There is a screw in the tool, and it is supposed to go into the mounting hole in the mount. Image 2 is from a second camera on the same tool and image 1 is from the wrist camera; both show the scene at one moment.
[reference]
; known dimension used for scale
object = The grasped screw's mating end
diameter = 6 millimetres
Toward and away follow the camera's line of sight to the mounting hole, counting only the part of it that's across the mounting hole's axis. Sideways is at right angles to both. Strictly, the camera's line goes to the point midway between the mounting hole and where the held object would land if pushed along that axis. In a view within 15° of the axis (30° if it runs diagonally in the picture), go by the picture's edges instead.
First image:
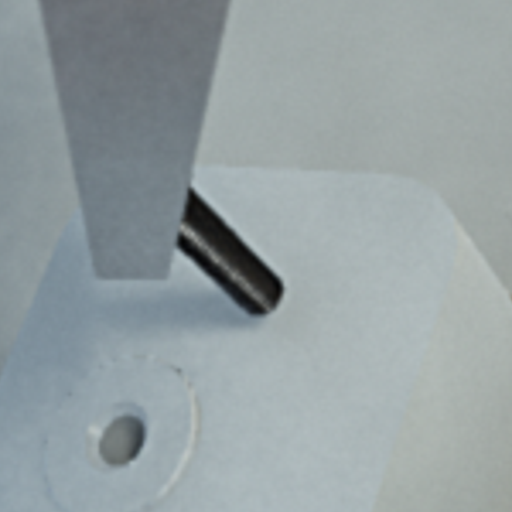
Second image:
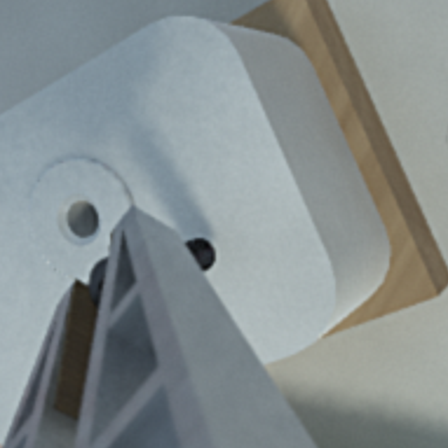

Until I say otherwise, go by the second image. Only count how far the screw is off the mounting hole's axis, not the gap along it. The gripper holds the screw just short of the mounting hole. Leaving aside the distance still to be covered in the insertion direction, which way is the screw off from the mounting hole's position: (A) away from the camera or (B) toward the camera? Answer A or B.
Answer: B

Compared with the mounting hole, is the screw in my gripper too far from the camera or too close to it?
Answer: It's too close to the camera.

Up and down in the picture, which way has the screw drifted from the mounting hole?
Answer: Down

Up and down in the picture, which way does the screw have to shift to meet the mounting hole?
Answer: Up

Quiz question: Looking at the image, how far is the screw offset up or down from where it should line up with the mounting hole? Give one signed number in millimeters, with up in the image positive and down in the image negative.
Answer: -11.6 mm
